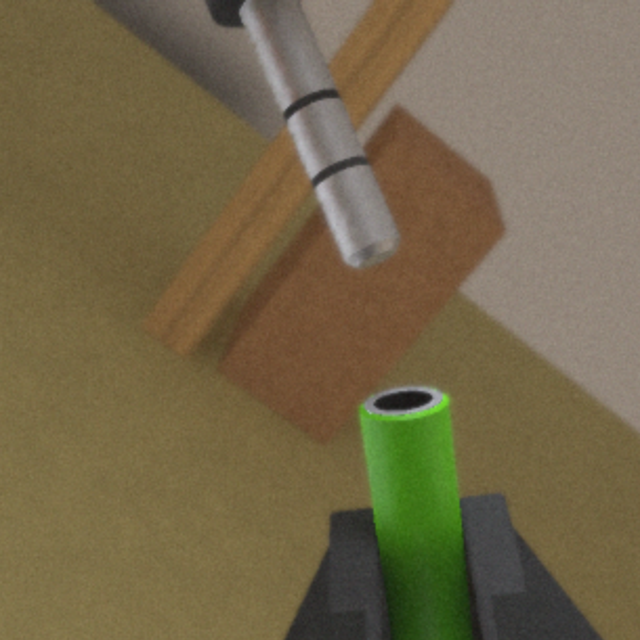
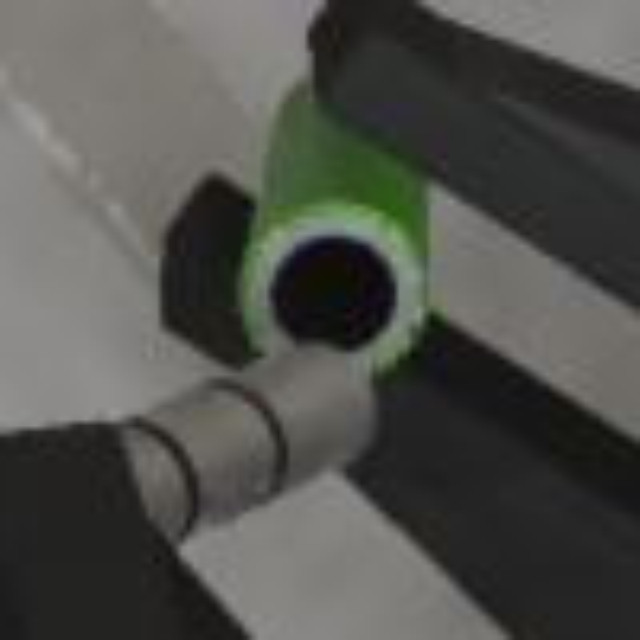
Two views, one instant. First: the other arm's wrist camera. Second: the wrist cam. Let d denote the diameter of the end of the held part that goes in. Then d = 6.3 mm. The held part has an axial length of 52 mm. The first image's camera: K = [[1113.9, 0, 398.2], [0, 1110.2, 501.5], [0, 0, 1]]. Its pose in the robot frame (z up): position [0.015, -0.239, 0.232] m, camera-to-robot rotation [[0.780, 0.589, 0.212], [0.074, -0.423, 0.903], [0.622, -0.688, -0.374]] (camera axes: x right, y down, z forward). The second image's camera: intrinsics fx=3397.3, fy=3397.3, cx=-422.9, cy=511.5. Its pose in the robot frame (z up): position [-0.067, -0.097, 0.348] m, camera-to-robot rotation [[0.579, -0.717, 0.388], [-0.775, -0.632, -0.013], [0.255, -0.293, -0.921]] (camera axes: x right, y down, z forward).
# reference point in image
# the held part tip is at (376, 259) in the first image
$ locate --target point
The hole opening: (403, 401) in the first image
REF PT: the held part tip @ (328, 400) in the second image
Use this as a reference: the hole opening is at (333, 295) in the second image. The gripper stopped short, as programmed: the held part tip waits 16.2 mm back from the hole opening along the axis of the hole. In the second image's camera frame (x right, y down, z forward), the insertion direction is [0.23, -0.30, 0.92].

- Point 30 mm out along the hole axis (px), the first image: (368, 118)
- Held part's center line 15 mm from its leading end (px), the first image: (320, 127)
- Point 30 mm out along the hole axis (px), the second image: (315, 457)
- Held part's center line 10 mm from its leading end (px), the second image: (217, 451)
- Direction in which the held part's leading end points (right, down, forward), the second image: [0.67, -0.26, 0.69]
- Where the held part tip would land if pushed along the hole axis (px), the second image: (336, 317)
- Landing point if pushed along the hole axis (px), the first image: (395, 404)
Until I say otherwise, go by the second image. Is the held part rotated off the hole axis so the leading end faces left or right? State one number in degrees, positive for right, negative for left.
29
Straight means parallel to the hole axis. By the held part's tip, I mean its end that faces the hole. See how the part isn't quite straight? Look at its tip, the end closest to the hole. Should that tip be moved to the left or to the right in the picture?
Left
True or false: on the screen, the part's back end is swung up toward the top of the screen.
False
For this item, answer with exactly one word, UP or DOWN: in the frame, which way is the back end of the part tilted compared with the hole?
DOWN
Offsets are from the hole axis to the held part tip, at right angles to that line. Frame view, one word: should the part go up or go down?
up
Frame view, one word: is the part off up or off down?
down
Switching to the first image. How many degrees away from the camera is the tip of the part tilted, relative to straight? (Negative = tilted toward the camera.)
-24°
